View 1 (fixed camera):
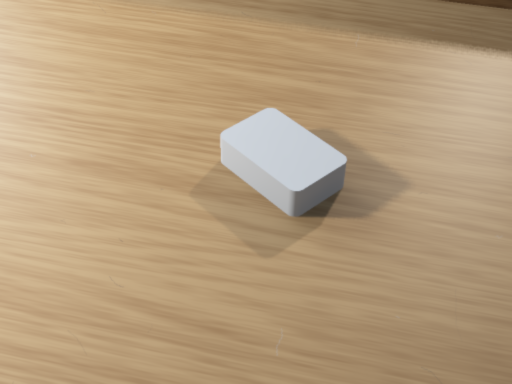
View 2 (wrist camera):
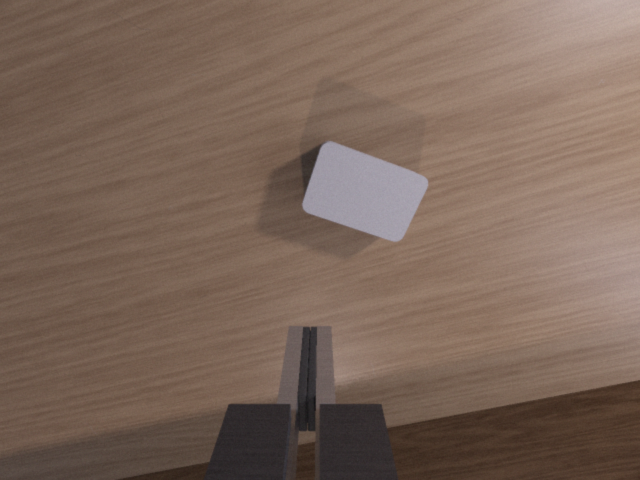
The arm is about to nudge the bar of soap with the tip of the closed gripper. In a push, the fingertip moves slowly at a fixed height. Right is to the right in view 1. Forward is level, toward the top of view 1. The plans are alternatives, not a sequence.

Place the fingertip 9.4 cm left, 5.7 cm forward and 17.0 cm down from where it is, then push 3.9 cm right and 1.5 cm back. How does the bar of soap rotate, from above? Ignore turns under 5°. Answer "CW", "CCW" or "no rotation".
CW

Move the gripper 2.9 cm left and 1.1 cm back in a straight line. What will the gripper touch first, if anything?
Nothing

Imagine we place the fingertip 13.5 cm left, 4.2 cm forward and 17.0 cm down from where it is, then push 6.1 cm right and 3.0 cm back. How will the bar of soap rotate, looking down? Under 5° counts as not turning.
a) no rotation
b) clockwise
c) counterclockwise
a

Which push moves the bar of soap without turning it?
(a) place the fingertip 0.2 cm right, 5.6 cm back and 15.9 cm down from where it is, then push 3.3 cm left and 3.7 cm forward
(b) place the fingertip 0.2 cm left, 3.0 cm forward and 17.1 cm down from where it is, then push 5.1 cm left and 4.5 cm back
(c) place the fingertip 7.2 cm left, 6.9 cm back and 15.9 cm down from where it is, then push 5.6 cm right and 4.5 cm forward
(a)

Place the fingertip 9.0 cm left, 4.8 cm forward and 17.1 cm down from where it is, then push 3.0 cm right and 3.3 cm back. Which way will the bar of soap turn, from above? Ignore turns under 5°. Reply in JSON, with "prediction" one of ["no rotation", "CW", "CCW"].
{"prediction": "no rotation"}

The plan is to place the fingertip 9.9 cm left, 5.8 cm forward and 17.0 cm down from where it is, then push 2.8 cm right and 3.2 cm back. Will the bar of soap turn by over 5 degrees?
No

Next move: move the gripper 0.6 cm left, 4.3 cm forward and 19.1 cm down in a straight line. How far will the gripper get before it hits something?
About 18.1 cm
